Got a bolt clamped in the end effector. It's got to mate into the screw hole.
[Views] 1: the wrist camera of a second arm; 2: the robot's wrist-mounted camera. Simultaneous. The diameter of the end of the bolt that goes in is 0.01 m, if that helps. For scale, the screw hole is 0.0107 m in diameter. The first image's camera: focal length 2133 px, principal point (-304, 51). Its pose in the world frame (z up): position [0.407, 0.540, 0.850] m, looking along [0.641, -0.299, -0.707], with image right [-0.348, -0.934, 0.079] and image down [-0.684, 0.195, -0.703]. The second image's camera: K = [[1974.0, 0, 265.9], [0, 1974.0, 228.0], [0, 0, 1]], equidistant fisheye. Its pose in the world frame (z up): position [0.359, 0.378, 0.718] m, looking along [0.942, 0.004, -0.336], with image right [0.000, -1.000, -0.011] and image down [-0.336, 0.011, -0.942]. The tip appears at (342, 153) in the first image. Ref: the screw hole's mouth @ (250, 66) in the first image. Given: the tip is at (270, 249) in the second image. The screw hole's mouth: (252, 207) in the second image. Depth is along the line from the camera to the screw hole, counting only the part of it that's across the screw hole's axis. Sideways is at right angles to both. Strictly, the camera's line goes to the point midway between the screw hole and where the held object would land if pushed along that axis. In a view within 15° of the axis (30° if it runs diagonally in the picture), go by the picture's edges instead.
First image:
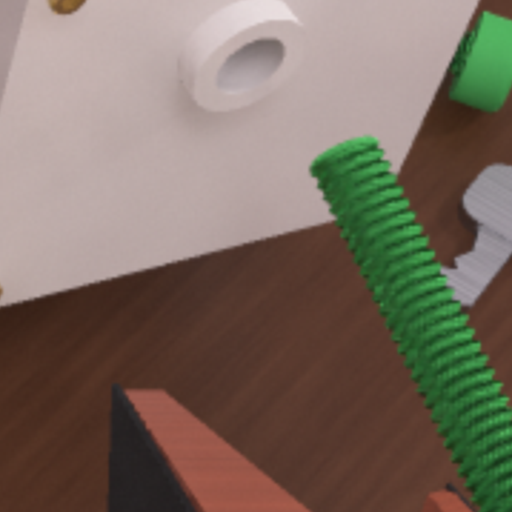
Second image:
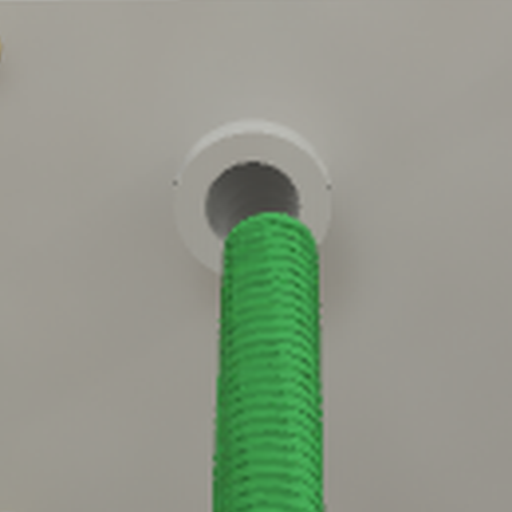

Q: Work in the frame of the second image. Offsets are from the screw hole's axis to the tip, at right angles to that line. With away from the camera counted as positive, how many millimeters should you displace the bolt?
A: 2.1 mm
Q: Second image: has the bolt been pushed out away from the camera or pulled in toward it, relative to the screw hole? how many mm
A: pulled in toward the camera, 2.1 mm
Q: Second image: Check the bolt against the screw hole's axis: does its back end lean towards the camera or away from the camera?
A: away
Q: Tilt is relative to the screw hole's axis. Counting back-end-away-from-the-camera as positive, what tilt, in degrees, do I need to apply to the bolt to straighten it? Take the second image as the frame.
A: -16 degrees
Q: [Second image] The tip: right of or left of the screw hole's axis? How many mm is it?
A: right, 2.0 mm
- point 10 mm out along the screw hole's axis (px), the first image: (288, 117)
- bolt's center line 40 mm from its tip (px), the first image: (481, 433)
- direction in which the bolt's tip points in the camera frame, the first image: [-0.30, -0.85, 0.43]
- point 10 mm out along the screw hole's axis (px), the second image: (252, 237)
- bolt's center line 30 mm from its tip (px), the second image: (268, 444)
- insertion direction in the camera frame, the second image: [0.00, -0.34, 0.94]
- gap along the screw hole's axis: 19.4 mm
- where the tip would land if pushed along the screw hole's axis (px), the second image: (270, 189)
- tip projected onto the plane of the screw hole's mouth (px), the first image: (266, 52)
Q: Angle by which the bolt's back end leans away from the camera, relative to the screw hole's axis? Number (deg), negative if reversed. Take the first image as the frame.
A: 12
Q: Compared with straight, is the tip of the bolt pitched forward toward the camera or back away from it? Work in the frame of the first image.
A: The tip is pitched forward toward the camera.
